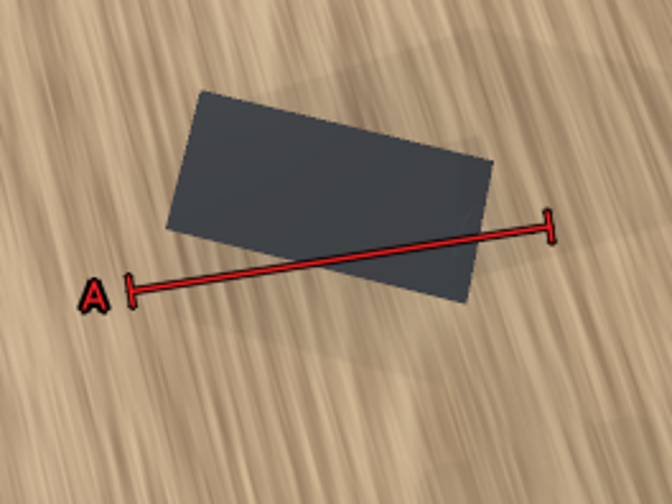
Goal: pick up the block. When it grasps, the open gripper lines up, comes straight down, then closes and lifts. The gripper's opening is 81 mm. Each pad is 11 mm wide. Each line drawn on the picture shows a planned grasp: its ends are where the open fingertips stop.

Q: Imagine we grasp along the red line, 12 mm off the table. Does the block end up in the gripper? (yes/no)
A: no
